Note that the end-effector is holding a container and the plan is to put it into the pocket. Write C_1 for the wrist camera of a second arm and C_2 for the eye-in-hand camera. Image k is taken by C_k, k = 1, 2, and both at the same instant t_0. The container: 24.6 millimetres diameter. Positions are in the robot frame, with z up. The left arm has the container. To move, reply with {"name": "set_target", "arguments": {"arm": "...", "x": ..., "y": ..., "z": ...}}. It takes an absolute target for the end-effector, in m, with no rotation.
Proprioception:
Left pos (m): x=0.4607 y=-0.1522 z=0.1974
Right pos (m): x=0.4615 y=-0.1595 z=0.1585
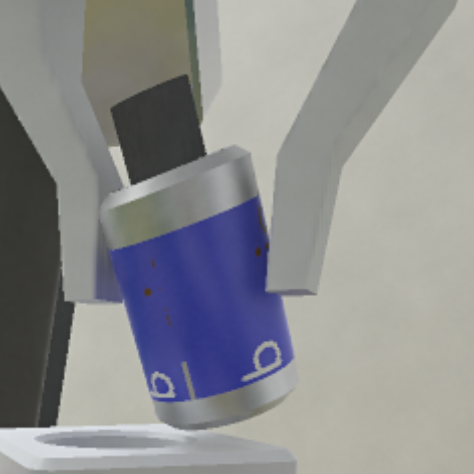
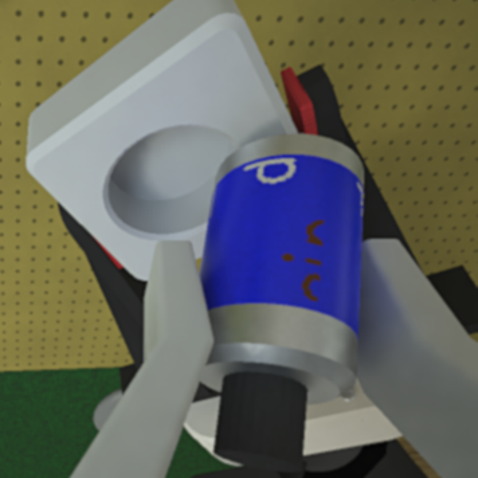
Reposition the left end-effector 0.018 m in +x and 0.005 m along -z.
{"name": "set_target", "arguments": {"arm": "left", "x": 0.4787, "y": -0.1522, "z": 0.1924}}
